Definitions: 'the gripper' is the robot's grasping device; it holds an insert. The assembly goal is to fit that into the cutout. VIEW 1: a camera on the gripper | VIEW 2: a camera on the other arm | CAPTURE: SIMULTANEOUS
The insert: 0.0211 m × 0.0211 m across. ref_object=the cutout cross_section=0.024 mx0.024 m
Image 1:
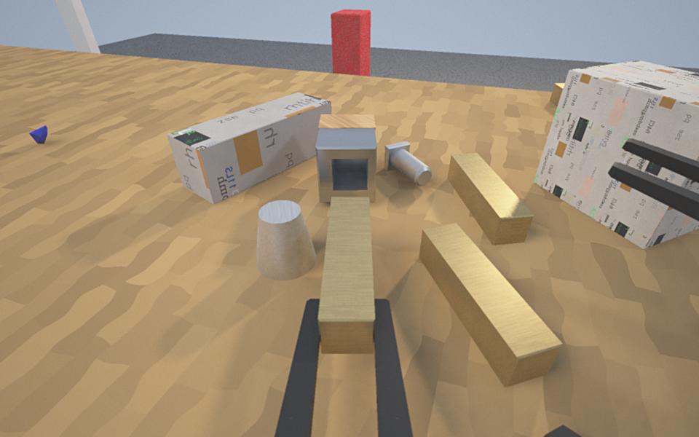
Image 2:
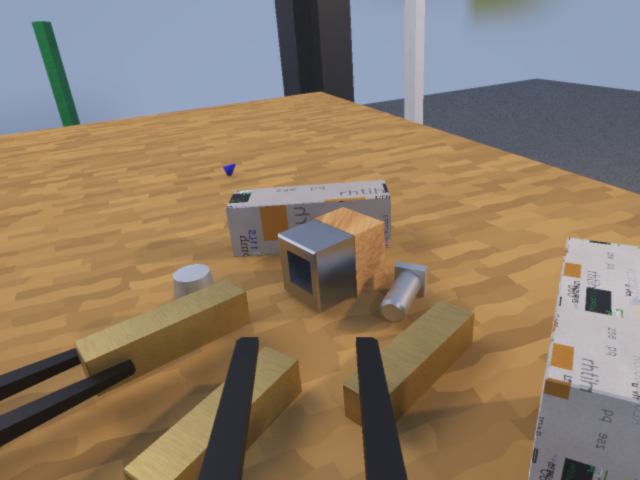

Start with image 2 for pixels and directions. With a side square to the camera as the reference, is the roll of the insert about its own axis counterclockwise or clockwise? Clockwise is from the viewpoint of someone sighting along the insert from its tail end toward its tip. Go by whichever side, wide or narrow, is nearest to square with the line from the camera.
Clockwise
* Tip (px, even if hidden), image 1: (350, 212)
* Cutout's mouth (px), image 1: (350, 174)
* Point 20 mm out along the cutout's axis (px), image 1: (349, 190)
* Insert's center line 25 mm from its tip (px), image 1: (349, 238)
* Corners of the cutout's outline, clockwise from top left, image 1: (331, 158), (368, 158), (367, 190), (332, 190)
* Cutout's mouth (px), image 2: (299, 272)
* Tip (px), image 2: (239, 300)
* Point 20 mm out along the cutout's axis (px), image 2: (273, 284)
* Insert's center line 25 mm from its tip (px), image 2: (200, 317)
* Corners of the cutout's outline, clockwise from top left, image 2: (286, 249), (309, 261), (312, 295), (290, 281)
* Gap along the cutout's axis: 45 mm
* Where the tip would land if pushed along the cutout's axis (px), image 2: (300, 272)
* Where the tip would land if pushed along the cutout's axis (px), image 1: (350, 174)
